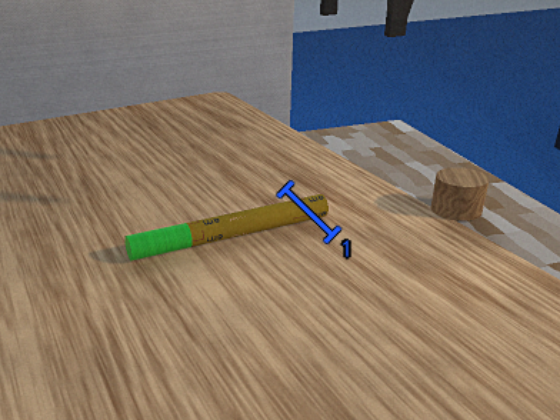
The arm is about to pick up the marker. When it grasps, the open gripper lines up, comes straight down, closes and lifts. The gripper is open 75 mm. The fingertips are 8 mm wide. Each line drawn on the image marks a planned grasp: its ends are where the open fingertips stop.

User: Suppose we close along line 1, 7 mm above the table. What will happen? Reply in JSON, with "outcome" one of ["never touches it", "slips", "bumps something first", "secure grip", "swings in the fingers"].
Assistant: {"outcome": "secure grip"}
